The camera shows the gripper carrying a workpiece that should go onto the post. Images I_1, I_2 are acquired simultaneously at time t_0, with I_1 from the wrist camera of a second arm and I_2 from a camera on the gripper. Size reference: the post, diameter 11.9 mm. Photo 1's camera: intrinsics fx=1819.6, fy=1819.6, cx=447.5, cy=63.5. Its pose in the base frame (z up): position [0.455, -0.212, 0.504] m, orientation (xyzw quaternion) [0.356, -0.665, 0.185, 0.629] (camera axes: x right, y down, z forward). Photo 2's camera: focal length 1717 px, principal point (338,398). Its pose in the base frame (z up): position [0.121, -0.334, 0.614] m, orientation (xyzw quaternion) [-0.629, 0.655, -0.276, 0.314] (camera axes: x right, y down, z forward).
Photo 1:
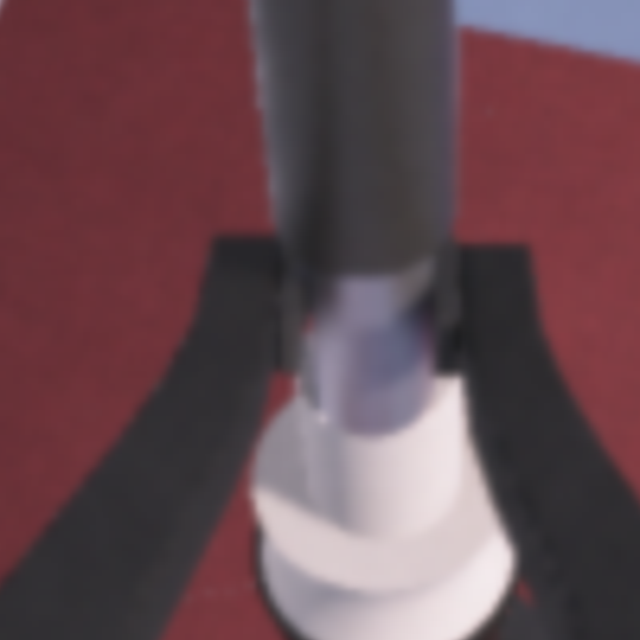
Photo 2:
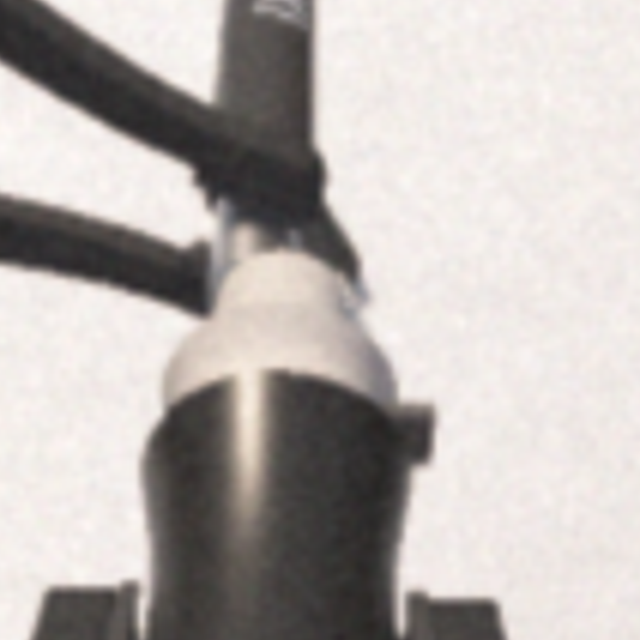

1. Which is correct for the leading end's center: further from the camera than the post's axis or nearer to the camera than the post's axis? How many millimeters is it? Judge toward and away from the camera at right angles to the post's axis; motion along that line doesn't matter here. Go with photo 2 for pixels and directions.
0.3 mm further
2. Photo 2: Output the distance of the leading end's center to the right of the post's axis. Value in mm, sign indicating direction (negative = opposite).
4.0
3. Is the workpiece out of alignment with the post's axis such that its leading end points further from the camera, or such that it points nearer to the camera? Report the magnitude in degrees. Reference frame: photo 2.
0°
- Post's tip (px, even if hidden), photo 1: (375,393)
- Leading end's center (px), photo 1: (378,361)
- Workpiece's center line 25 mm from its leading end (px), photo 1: (385,495)
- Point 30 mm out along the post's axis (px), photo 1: (384,550)
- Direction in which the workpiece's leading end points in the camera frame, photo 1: [-0.01, -0.72, -0.70]
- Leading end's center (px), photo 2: (282,305)
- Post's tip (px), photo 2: (252,301)
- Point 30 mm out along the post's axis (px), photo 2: (243,445)
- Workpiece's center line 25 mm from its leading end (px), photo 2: (278,423)
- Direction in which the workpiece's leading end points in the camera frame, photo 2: [-0.01, -0.61, 0.79]
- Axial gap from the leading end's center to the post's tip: 0.2 mm
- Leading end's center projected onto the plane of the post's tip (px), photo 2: (282,304)
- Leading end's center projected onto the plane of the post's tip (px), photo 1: (378,361)
